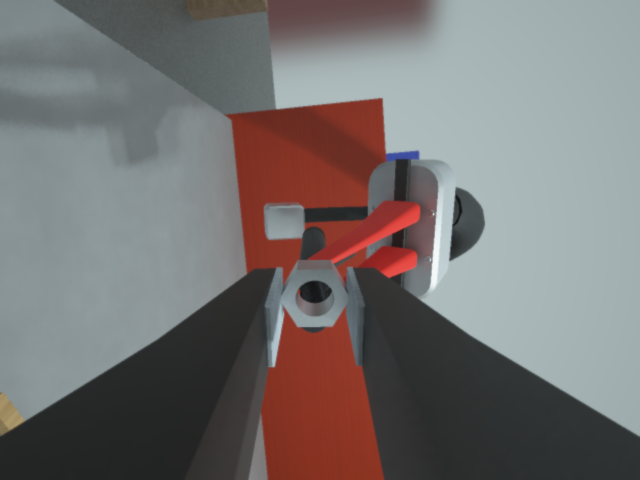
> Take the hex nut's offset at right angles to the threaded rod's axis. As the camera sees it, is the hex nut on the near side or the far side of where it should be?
the near side
